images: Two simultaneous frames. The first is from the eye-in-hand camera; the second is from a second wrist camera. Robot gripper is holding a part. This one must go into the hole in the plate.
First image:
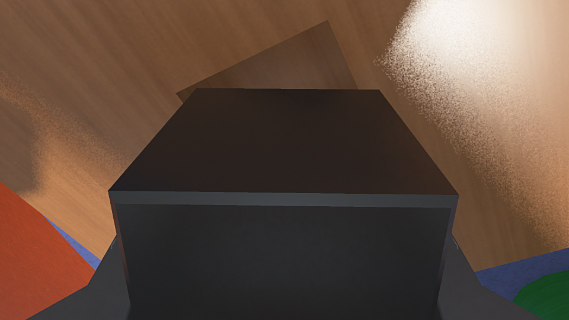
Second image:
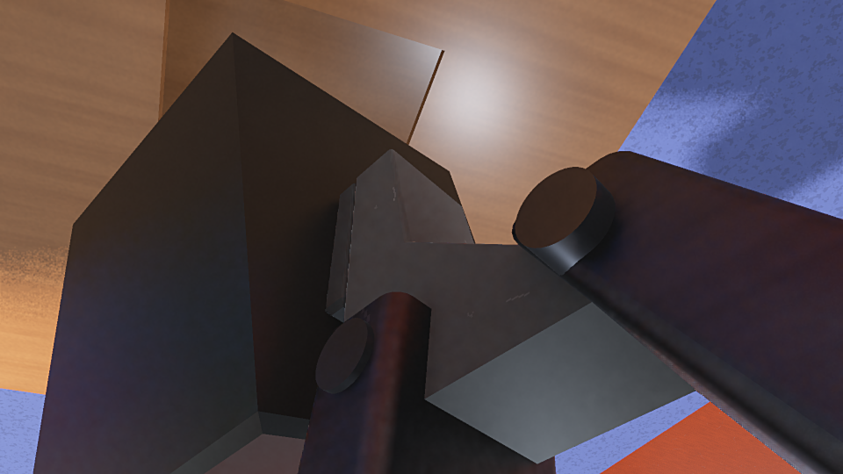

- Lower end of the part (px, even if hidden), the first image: [286, 169]
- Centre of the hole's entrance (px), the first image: [286, 123]
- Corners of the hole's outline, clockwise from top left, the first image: [175, 93], [327, 19], [385, 151], [256, 198]
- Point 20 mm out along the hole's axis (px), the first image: [285, 178]
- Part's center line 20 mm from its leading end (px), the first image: [285, 220]
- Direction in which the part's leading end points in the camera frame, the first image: [0.02, -0.41, 0.91]
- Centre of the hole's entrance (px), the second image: [288, 125]
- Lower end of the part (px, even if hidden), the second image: [270, 191]
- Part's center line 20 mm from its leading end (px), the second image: [283, 315]
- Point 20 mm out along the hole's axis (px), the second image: [268, 204]
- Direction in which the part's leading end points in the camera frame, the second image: [-0.23, -0.77, 0.60]
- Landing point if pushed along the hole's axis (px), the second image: [286, 126]
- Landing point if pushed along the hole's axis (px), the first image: [287, 123]
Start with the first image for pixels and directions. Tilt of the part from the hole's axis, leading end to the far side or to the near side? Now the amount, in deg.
Far side, 15 degrees
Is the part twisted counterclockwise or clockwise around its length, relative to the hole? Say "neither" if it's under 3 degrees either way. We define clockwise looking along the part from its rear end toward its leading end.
Clockwise
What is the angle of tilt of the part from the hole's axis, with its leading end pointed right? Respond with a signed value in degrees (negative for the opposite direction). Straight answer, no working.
+1
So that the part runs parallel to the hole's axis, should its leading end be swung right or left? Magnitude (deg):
Left, 1 degree
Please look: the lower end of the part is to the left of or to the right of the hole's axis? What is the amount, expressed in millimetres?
Right, 0.2 mm
